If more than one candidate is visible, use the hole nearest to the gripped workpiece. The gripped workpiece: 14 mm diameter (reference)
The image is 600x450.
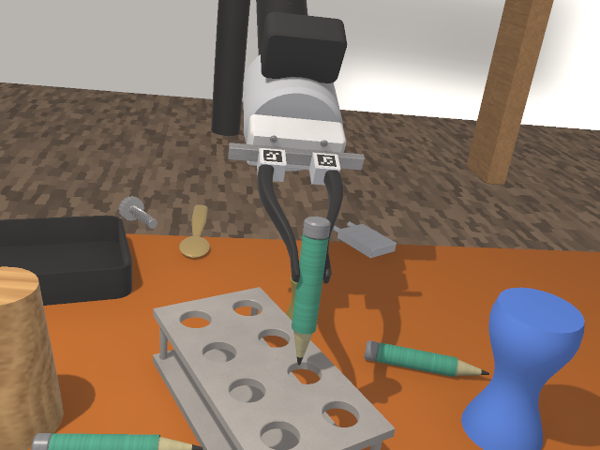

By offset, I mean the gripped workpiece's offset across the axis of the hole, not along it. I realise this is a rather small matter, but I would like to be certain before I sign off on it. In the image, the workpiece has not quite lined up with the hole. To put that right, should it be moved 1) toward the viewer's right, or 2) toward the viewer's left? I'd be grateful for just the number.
1

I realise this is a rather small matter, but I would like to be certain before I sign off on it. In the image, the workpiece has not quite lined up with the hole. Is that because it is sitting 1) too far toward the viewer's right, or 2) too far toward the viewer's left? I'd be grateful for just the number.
2

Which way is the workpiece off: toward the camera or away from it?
Away from the camera, 1.4 mm.

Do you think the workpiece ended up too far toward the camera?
No

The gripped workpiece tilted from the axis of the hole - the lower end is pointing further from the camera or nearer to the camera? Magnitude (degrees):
5 deg nearer

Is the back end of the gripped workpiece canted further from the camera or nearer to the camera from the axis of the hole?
Further
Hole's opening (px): (304, 372)
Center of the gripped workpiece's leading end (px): (298, 364)
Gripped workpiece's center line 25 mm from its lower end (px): (303, 326)
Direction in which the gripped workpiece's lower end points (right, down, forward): [-0.12, 0.94, 0.32]
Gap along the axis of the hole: 3.7 mm
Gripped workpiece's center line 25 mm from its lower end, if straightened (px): (303, 328)
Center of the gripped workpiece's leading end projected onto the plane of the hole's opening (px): (298, 369)
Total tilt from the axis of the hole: 5 deg
